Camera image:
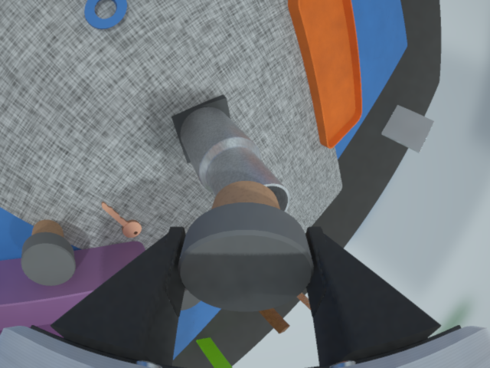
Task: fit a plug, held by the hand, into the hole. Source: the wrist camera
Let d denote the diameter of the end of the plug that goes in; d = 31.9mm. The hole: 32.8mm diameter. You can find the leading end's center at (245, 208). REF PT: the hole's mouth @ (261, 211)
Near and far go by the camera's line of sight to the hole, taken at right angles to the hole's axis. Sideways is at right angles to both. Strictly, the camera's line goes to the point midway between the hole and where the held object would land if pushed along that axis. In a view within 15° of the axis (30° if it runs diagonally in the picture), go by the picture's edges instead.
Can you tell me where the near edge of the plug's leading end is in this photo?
(231, 183)
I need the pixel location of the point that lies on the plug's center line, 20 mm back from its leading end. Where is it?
(245, 241)
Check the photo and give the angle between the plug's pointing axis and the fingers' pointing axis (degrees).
0
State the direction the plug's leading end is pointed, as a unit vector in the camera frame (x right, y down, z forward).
[0.00, -0.54, 0.84]
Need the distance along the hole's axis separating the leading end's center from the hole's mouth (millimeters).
8.5
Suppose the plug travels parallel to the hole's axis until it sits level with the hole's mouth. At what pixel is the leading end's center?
(238, 197)
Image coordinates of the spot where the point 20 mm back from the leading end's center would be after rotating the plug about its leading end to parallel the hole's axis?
(266, 241)
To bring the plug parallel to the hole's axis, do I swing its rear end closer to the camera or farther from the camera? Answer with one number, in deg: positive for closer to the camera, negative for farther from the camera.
-17
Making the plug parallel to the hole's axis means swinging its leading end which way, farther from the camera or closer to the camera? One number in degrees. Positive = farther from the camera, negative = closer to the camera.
-17
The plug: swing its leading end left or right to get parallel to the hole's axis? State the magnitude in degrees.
19° left
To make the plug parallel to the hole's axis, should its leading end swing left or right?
Left
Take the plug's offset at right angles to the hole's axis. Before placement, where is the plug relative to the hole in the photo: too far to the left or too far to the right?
It's too far to the left.
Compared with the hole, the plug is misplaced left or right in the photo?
Left
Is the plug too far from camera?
No
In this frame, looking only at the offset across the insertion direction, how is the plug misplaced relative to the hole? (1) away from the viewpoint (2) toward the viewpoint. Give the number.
2
